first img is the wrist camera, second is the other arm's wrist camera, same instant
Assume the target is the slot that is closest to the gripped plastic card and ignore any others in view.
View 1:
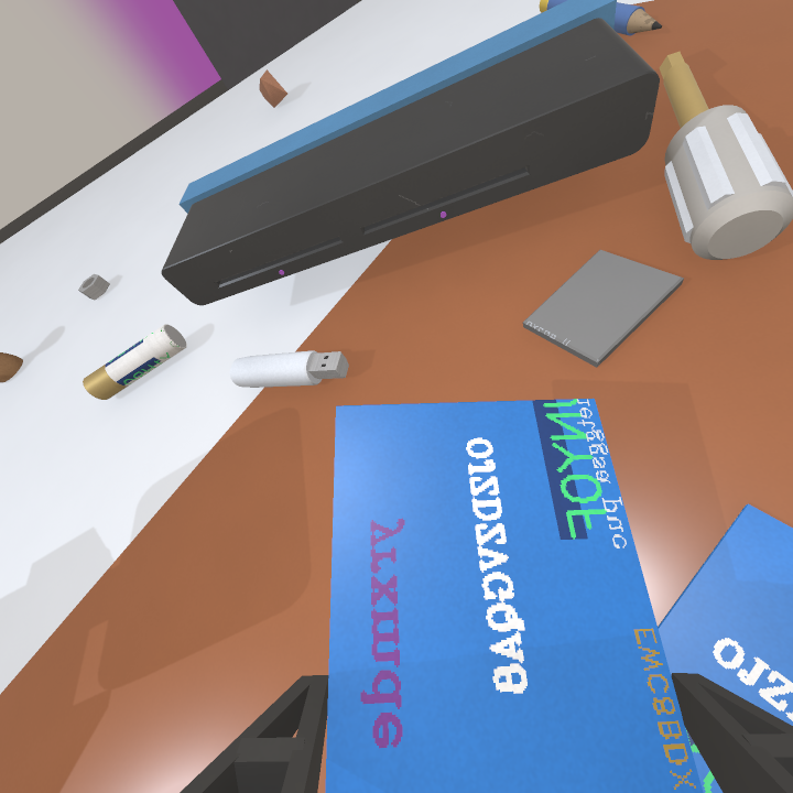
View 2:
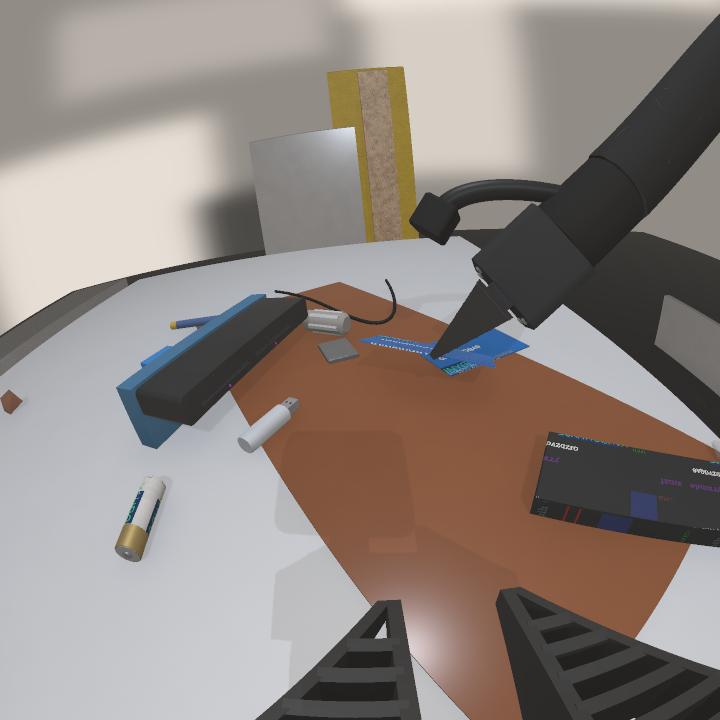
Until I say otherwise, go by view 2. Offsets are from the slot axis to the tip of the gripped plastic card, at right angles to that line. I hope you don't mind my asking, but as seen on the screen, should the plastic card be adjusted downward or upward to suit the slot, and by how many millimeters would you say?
Downward, 2.9 mm

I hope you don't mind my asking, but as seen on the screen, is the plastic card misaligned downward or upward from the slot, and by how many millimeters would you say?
Upward, 2.9 mm

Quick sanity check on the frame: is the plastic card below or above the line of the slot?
Above

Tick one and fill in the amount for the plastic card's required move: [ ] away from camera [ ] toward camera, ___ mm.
Away from camera, 1.6 mm

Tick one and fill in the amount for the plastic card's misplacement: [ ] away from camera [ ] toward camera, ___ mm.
Toward camera, 1.6 mm

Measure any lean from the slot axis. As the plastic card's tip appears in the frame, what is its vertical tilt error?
Tip tilted up

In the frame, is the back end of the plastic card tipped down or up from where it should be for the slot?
down

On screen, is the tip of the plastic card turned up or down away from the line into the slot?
up

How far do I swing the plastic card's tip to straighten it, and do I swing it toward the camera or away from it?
2°, away from the camera
